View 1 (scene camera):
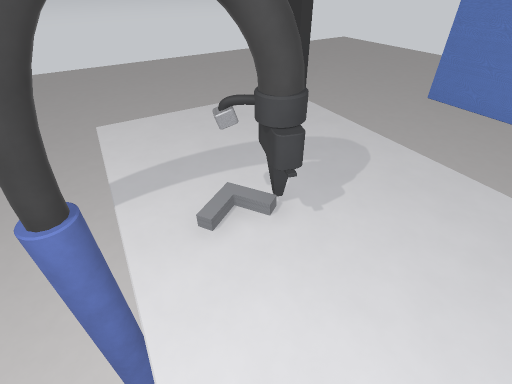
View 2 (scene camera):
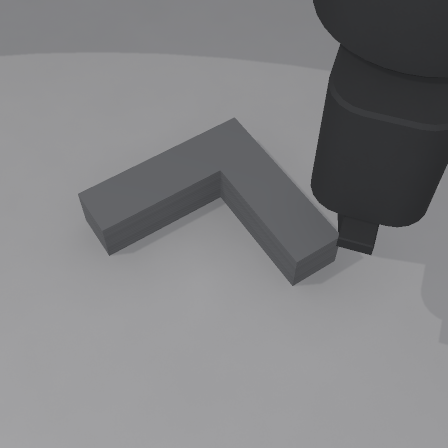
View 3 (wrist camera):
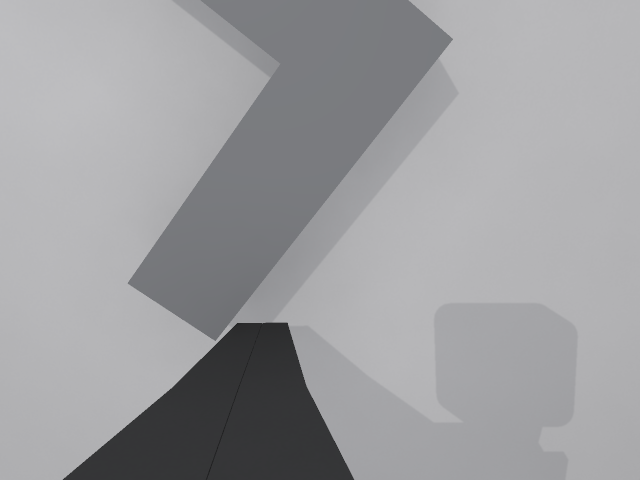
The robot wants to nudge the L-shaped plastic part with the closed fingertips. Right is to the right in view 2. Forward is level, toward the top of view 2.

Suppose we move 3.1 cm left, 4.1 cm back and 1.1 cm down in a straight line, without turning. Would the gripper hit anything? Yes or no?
Yes
